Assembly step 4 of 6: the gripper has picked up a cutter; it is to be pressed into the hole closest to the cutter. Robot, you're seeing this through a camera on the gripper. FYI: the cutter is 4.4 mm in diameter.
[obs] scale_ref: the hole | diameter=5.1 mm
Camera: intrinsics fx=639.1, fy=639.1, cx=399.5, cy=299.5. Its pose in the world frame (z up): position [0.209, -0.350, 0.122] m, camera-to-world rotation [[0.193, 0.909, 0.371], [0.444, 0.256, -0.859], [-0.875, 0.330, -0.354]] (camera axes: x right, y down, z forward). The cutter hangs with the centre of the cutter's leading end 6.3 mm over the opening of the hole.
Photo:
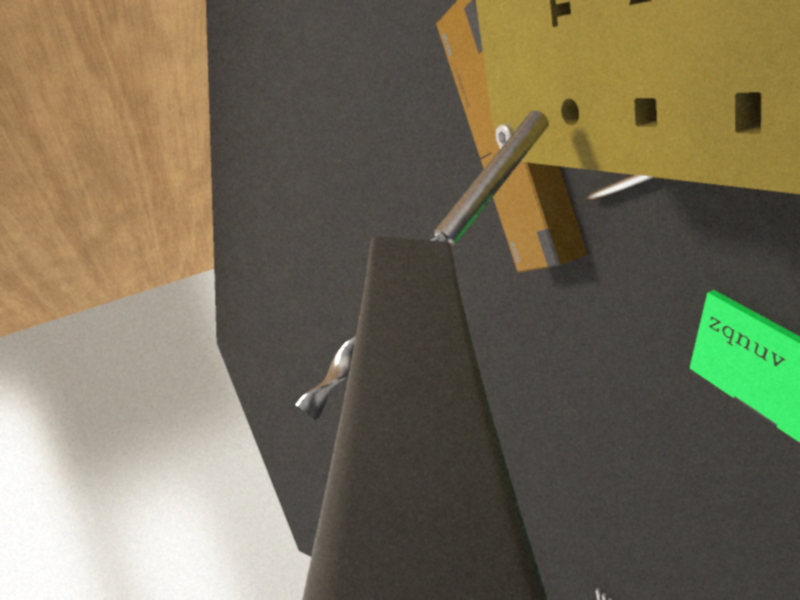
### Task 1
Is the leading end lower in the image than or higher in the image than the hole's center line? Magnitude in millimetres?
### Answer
0 mm
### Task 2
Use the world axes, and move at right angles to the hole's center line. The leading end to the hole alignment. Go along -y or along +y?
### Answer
+y
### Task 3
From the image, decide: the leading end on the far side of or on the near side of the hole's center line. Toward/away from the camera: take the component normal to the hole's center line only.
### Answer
far side
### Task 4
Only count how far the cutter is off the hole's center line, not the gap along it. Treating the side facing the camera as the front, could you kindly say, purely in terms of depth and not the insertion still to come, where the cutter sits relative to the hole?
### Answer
Behind it
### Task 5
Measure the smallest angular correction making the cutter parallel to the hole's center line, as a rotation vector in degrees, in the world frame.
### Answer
[7, -30, 0]
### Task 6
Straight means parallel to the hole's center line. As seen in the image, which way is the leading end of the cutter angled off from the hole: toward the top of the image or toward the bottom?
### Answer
top
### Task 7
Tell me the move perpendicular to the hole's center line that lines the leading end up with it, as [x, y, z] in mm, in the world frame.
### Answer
[0.3, 1.0, 0.0]
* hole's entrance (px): [570, 112]
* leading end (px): [540, 117]
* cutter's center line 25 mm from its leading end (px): [462, 215]
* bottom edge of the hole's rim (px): [572, 125]
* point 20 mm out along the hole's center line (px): [482, 137]
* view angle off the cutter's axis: 57°
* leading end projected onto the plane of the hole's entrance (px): [566, 110]
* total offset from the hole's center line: 1 mm
